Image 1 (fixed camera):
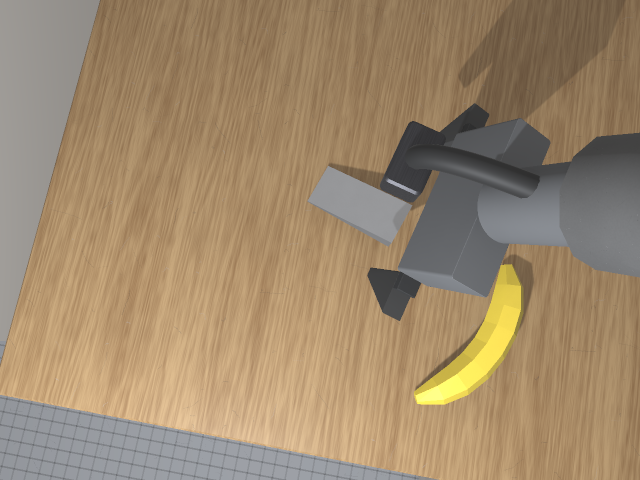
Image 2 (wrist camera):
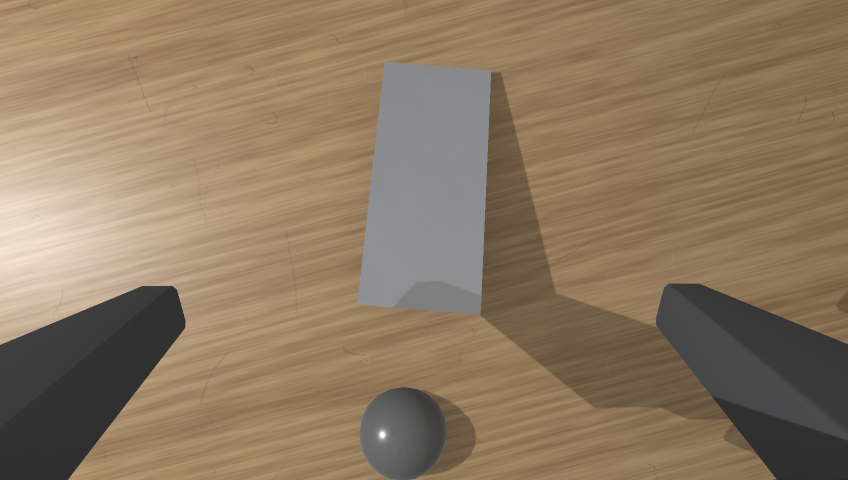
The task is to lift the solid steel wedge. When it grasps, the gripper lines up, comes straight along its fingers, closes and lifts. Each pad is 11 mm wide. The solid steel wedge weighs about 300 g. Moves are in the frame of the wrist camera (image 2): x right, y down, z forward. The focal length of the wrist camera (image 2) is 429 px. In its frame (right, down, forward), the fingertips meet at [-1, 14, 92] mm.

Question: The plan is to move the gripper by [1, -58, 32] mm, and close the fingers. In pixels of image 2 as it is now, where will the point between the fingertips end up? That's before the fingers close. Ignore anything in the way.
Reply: [426, 89]

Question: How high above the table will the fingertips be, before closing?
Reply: 29 mm

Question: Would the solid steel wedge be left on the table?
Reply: Yes.

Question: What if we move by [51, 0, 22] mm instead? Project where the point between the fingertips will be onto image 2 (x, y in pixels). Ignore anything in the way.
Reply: [613, 292]

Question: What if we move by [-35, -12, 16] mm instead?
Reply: [281, 249]
